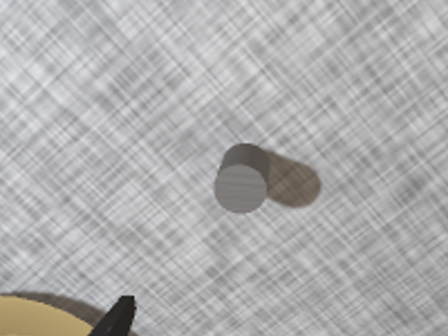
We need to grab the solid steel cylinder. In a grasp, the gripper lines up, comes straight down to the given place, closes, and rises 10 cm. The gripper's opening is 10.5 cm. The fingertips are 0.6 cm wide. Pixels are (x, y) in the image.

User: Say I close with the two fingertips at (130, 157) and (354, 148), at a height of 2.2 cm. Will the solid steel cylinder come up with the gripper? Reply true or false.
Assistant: false
